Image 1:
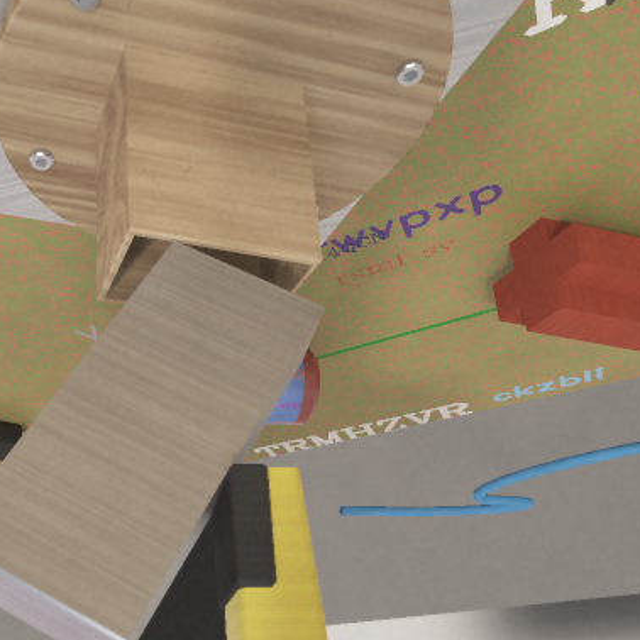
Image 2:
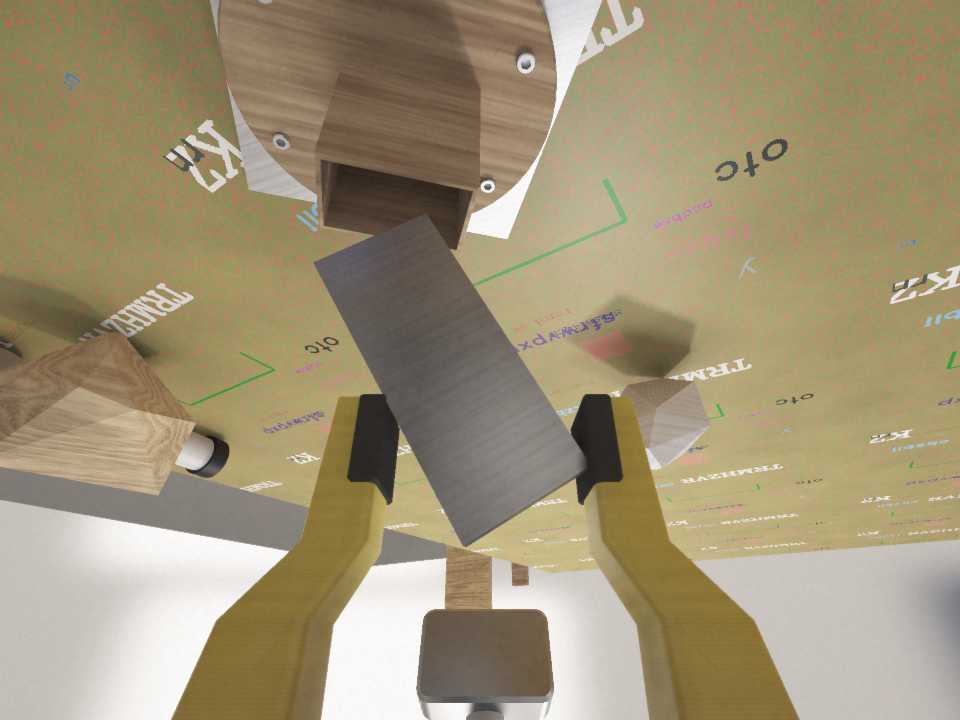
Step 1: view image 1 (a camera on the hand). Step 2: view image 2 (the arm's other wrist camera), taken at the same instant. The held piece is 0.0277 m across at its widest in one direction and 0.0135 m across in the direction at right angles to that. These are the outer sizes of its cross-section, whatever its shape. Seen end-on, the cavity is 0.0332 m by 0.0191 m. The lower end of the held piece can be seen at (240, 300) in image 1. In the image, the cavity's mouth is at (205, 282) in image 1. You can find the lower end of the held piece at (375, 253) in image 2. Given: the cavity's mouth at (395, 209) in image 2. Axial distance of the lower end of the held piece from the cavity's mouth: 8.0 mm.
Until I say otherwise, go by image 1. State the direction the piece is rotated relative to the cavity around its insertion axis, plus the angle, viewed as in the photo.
counterclockwise, 14°
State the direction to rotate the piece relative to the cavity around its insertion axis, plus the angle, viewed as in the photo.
clockwise, 14°
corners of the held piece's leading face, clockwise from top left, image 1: (177, 241), (323, 306), (301, 357), (167, 295)
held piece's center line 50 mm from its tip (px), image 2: (481, 434)
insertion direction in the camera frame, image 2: [0.00, -0.85, 0.53]
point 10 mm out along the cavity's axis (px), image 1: (207, 330)
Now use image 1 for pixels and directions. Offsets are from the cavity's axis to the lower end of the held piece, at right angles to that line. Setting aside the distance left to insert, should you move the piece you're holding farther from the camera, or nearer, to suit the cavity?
Farther
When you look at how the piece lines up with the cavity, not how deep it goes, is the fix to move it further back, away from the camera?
Yes
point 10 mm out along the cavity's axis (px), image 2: (390, 239)
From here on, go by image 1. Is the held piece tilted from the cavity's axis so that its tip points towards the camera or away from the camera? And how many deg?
away, 18°
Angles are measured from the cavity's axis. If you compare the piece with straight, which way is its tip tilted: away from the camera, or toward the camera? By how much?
Away from the camera, 18 degrees
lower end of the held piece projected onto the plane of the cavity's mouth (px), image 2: (379, 229)
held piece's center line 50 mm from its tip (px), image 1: (94, 516)
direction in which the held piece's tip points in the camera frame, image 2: [-0.51, -0.81, 0.30]
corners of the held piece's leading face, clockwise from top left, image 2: (314, 261), (423, 214), (427, 246), (329, 290)
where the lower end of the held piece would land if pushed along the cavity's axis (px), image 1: (237, 261)
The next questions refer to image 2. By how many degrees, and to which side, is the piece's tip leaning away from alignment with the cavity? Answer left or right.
32 degrees, left
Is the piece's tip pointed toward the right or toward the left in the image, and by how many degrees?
Toward the left, 32°
